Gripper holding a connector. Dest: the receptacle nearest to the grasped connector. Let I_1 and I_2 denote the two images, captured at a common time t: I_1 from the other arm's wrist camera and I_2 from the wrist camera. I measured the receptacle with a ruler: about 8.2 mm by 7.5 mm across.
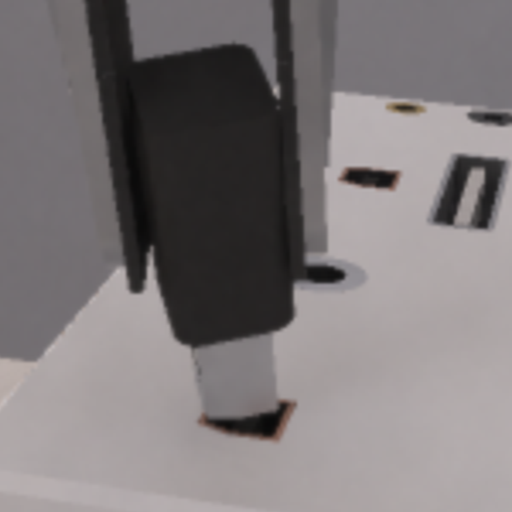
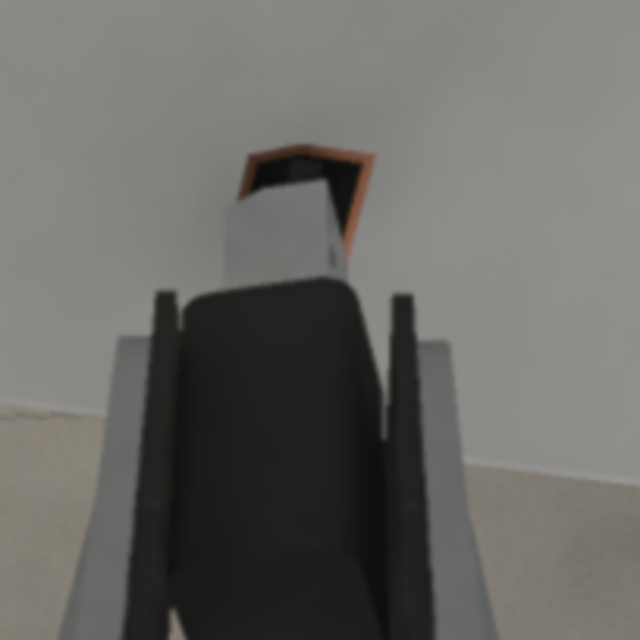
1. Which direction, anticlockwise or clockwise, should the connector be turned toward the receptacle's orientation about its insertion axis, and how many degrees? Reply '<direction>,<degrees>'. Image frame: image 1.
clockwise,25.3

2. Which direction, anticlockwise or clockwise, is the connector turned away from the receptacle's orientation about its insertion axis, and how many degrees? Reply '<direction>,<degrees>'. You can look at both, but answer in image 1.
anticlockwise,25.3

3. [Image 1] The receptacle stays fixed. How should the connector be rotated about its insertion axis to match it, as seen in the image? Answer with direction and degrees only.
clockwise 25.3 degrees

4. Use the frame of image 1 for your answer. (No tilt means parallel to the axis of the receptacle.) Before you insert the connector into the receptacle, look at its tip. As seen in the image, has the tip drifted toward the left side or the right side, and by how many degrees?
The right side, 6.8 degrees

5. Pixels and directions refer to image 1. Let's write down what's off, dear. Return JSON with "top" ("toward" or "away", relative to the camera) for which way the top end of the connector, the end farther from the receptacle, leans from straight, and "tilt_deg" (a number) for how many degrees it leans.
{"top": "toward", "tilt_deg": 15.4}

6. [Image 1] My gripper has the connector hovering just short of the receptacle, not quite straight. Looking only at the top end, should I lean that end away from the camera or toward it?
Away from the camera.

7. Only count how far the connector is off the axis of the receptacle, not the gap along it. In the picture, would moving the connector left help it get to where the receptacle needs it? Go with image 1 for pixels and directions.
No
